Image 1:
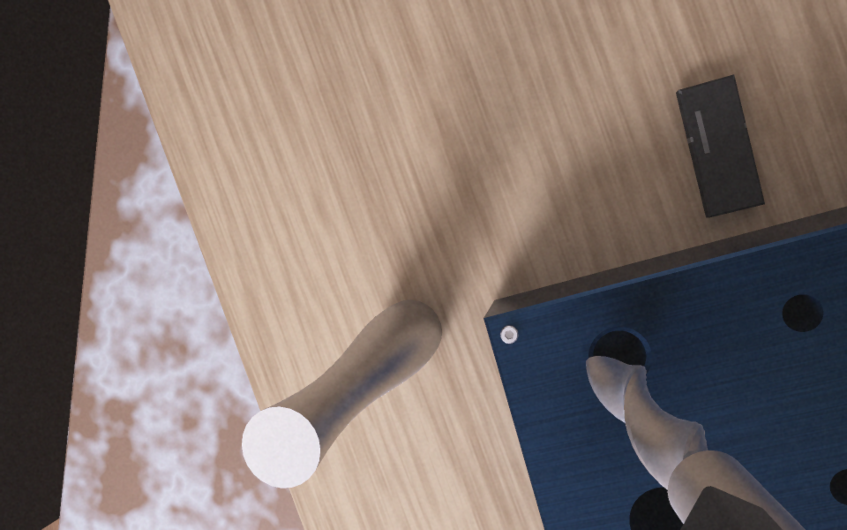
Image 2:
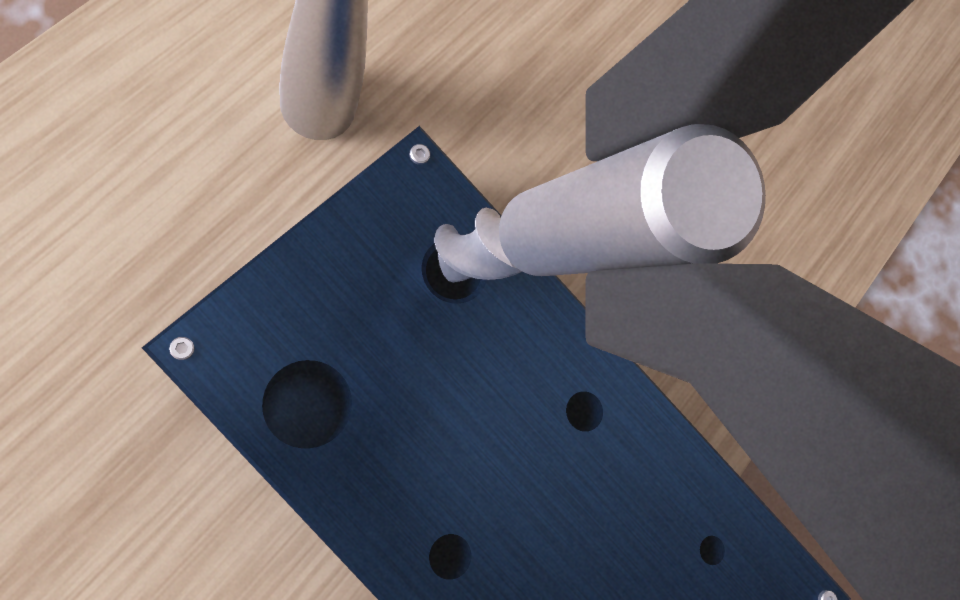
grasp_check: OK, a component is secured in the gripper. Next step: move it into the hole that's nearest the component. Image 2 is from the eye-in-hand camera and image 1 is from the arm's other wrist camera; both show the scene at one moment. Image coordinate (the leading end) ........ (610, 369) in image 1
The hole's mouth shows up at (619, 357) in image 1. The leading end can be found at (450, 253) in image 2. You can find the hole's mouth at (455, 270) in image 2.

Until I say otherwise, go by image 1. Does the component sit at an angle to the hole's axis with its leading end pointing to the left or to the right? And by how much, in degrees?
Left, 11°
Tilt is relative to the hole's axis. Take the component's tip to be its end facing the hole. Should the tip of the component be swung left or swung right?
It should be swung right.
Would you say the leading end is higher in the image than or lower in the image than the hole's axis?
Lower
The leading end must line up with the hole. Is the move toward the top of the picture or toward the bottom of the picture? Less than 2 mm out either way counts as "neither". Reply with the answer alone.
neither
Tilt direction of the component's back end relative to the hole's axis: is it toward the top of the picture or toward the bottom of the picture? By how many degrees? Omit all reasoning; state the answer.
Down, 5°
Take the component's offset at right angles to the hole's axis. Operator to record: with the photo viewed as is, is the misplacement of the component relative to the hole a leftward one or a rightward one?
Leftward
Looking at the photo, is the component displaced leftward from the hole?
Yes
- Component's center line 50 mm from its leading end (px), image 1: (690, 467)
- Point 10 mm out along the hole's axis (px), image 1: (624, 366)
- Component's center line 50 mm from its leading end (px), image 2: (525, 235)
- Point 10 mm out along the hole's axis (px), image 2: (466, 259)
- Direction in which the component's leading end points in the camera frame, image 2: [-0.27, 0.00, 0.96]
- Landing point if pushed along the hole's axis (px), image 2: (443, 261)
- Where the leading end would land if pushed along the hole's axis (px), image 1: (607, 362)
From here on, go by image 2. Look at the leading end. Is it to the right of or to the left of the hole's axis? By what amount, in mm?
Left, 2.7 mm
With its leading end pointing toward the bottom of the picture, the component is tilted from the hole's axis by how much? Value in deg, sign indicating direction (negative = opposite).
-12
